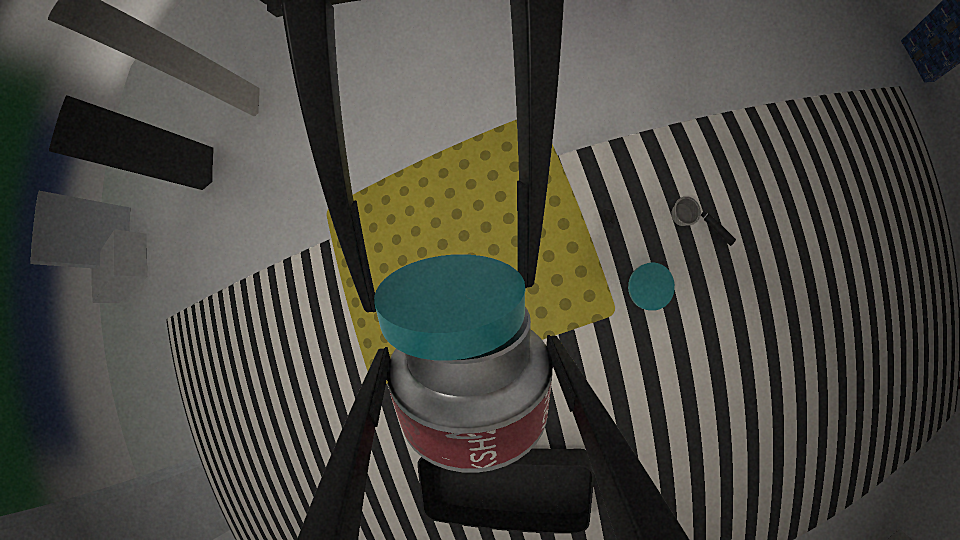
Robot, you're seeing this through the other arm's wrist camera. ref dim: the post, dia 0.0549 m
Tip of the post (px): [464, 317]
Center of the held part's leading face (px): [451, 312]
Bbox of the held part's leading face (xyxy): [380, 277, 524, 361]
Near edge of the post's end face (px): [470, 359]
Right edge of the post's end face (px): [526, 310]
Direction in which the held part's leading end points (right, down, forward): [0.05, 0.89, 0.46]
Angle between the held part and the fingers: 0°

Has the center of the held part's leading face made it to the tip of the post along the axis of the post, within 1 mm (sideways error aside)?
No
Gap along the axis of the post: 3 mm
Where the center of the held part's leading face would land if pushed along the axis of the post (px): [452, 318]
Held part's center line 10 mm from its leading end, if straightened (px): [449, 291]

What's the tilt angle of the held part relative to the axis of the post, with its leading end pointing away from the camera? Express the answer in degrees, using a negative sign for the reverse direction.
0

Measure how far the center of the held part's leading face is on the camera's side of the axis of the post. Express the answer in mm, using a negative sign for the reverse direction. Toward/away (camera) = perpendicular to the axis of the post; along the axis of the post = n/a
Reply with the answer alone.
0

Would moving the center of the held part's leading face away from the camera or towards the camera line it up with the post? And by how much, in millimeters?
0 mm
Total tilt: 0°
